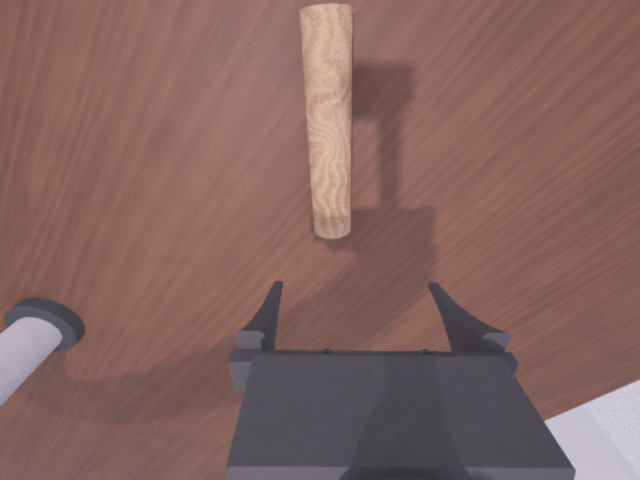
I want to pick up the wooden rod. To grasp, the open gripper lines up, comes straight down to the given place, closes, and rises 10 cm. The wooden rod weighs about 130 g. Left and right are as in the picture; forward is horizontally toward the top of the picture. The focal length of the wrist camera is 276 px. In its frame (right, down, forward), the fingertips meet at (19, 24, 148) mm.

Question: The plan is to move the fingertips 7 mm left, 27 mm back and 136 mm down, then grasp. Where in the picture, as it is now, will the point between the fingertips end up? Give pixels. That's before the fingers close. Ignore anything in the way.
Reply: (332, 218)

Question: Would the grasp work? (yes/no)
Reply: no
